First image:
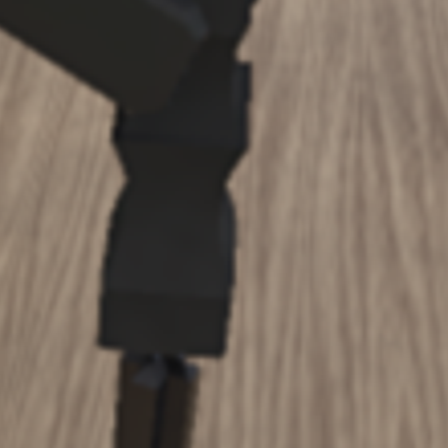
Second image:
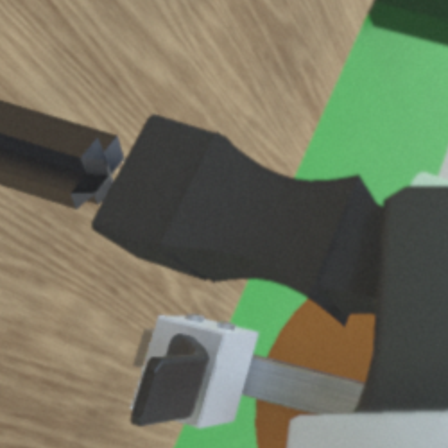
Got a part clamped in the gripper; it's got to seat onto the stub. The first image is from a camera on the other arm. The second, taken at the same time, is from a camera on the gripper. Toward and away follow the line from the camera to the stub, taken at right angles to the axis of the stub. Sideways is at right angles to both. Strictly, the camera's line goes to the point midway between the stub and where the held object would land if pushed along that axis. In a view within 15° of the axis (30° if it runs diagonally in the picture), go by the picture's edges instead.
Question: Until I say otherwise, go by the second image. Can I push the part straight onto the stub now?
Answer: No. Roll the part 20.3° clockwise, as seen from its tail end. Then guide it straight on.

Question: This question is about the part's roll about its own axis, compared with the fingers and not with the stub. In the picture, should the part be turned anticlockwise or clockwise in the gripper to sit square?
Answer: clockwise

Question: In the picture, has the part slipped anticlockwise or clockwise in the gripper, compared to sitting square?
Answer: anticlockwise
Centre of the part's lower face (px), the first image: (164, 317)
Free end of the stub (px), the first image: (161, 350)
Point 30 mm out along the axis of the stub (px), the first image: (186, 105)
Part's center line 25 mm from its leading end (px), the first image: (182, 108)
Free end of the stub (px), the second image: (110, 175)
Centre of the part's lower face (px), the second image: (143, 186)
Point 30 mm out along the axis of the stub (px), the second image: (350, 250)
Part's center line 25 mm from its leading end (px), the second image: (343, 251)
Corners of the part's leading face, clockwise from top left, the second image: (150, 110), (192, 151), (137, 259), (86, 227)
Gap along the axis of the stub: 4.4 mm
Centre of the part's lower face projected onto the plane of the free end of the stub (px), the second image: (110, 176)
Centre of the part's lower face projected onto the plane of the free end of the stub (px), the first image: (161, 349)
